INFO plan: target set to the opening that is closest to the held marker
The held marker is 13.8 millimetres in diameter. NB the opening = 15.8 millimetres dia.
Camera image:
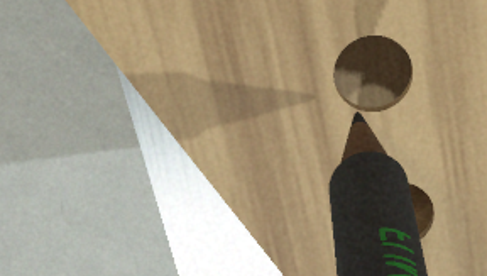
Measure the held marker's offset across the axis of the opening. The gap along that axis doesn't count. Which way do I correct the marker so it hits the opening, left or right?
right
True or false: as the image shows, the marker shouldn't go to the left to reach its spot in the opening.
True
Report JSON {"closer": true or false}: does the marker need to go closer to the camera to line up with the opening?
{"closer": true}
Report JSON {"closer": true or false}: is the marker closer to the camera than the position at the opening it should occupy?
{"closer": false}
